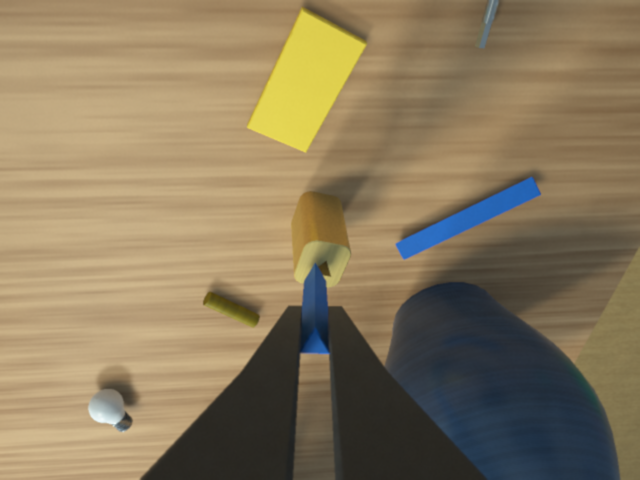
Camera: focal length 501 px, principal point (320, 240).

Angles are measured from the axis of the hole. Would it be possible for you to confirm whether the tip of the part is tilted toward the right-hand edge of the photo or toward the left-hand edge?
It is tilted toward the right-hand edge.
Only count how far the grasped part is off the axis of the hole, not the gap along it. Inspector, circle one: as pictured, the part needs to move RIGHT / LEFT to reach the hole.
Right
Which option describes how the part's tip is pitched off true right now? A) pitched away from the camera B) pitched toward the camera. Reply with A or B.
A
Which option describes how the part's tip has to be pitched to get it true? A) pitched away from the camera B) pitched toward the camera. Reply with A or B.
B
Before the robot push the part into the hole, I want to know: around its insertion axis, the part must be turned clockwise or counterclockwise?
Clockwise
